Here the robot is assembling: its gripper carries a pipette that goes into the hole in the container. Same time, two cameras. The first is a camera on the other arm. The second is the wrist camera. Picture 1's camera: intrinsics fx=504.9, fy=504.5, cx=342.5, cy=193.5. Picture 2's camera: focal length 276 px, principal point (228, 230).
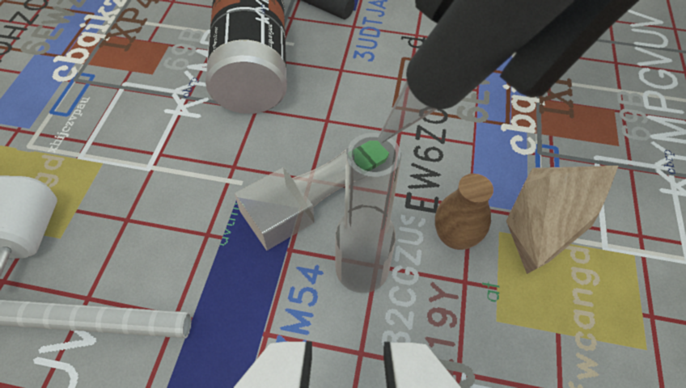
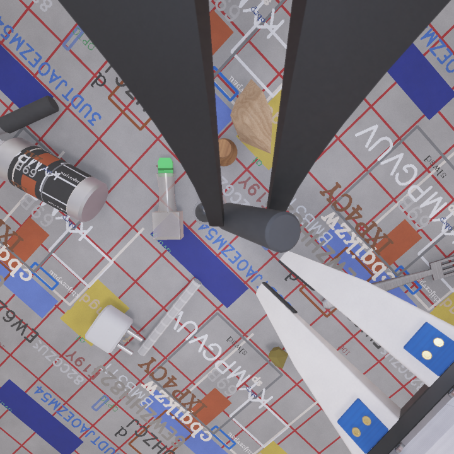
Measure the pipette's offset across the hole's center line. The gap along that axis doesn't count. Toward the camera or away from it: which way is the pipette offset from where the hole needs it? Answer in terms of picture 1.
Away
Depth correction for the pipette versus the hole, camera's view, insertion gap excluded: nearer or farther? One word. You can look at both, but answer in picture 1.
nearer
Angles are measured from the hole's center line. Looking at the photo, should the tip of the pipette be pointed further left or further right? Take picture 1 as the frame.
It should be pointed further right.
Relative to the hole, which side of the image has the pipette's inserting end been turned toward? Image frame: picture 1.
Left
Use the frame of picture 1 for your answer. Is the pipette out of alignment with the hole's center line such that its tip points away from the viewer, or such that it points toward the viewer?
Away
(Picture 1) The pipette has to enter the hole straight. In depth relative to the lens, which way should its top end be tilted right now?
Away from the lens
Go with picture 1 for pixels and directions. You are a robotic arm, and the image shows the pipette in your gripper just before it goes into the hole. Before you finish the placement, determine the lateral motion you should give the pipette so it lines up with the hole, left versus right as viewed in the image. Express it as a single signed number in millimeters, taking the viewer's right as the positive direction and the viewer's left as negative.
-2 mm
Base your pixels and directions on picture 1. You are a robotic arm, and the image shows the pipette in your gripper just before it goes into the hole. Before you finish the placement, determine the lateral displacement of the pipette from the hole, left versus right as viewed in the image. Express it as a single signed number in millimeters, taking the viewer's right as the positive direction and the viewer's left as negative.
+2 mm
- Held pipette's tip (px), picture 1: (381, 139)
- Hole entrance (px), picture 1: (373, 154)
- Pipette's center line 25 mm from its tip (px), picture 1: (409, 108)
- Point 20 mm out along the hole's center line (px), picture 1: (378, 110)
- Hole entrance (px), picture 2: (205, 212)
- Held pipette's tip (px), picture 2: (204, 209)
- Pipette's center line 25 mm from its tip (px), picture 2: (217, 213)
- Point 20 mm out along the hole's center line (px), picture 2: (201, 214)
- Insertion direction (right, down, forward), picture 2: [0.03, -0.15, 0.99]
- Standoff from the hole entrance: 6 mm
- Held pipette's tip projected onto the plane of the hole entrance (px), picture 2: (205, 209)
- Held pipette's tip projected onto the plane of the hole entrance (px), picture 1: (379, 152)
